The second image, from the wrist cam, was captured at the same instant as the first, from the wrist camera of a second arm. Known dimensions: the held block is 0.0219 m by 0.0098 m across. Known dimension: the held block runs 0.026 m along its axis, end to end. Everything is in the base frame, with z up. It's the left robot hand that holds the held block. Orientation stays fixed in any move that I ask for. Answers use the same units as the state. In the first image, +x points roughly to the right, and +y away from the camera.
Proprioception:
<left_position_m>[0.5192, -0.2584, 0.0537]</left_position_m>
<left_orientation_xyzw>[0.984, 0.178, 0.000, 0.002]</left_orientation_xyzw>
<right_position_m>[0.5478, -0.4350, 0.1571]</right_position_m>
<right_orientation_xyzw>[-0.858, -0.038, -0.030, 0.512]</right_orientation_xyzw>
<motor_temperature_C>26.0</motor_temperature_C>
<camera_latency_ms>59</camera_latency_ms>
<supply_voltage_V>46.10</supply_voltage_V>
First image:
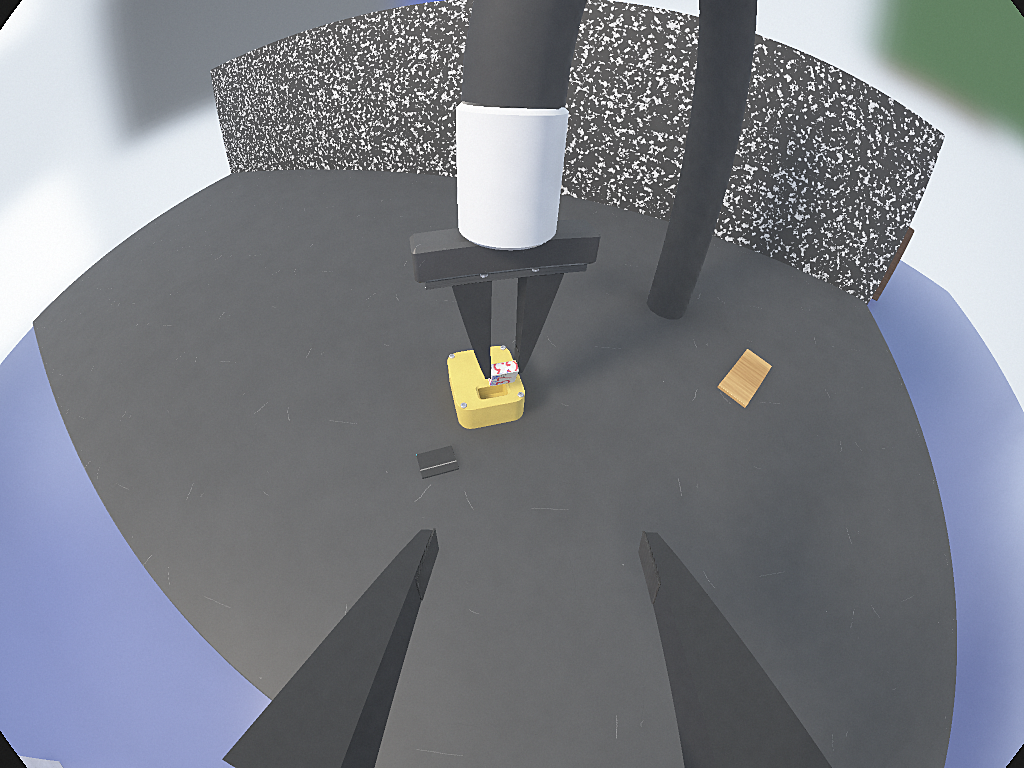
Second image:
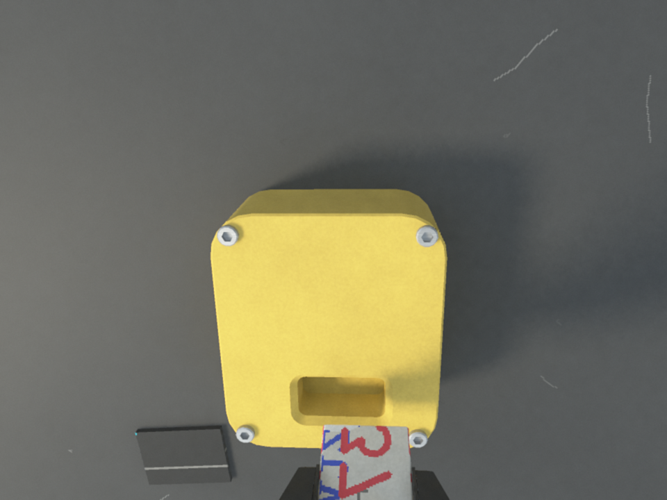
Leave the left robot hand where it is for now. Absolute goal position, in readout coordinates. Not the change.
[0.5192, -0.2584, 0.0537]

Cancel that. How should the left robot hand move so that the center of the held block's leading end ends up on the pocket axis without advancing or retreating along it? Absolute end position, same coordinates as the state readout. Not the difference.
[0.5124, -0.2603, 0.0537]
